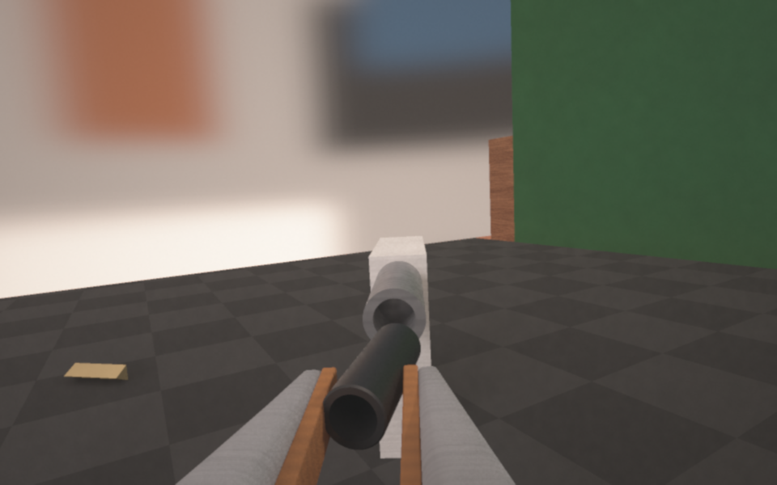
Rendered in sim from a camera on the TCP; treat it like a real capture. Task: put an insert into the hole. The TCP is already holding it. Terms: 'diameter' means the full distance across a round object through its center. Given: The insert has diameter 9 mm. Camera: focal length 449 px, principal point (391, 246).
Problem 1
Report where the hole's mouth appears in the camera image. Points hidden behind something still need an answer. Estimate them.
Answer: (394, 319)
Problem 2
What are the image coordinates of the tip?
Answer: (396, 346)
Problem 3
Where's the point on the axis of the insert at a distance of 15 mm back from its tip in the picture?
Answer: (375, 381)
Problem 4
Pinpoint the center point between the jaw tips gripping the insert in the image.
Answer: (371, 384)
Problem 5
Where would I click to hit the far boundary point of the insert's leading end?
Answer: (394, 369)
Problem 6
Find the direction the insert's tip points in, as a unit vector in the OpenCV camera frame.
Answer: [0.23, -0.14, 0.96]
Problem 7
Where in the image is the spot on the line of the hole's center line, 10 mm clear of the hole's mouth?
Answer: (392, 334)
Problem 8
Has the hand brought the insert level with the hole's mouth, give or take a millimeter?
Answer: No
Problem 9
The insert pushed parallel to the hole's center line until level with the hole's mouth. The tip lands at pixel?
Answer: (398, 323)
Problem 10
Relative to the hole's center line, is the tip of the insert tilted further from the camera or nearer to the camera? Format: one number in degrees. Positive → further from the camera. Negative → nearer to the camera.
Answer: -2
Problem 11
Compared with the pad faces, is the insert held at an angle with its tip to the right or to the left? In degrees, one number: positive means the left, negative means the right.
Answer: -11
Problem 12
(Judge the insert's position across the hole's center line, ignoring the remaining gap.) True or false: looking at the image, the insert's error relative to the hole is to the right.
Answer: True
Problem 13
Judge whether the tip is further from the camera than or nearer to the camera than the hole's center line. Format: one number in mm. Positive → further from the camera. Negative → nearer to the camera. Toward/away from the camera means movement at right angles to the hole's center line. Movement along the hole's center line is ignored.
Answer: +0.9
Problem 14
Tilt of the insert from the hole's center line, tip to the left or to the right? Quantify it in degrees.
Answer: 11° right
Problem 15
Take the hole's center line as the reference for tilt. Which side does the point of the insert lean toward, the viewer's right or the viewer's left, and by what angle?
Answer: The viewer's right, 11°
